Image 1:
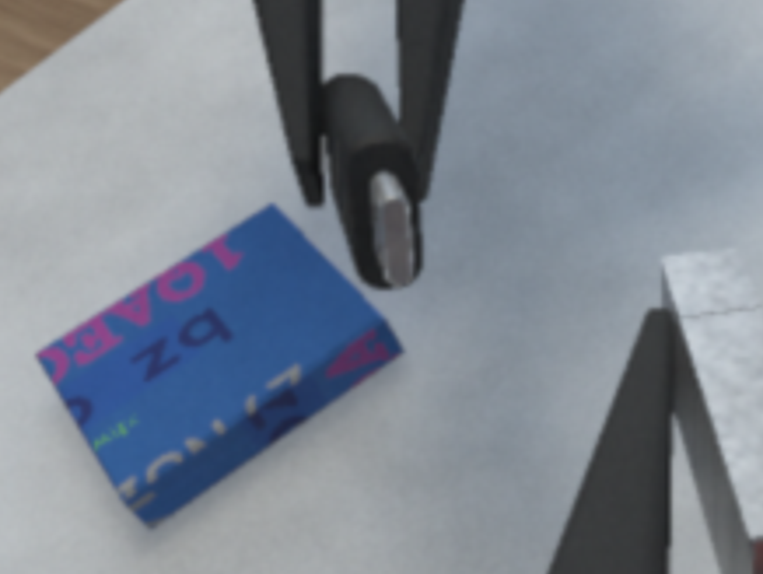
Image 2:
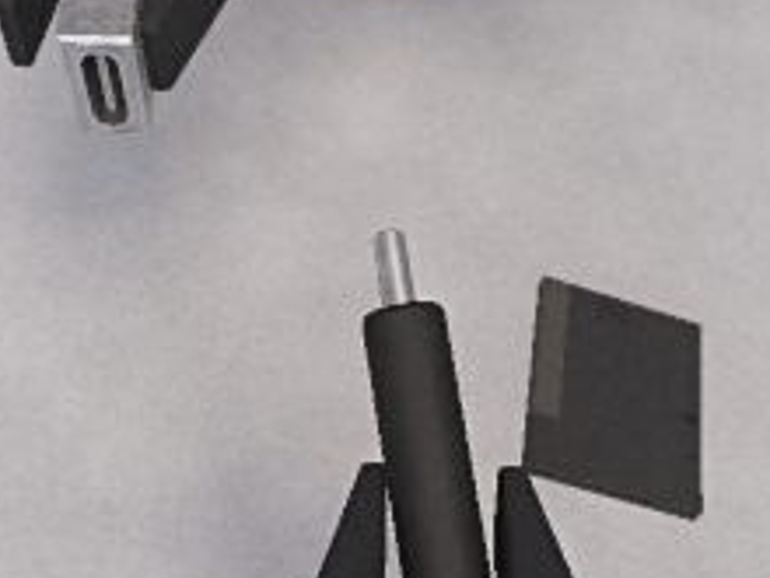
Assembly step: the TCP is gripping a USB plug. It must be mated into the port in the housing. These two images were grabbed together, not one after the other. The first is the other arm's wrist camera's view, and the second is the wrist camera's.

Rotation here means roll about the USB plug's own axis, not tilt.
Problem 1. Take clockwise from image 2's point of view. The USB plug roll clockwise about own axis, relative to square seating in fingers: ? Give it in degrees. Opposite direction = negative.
-1
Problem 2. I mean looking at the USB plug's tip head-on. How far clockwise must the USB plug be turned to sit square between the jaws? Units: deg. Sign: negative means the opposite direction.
-1
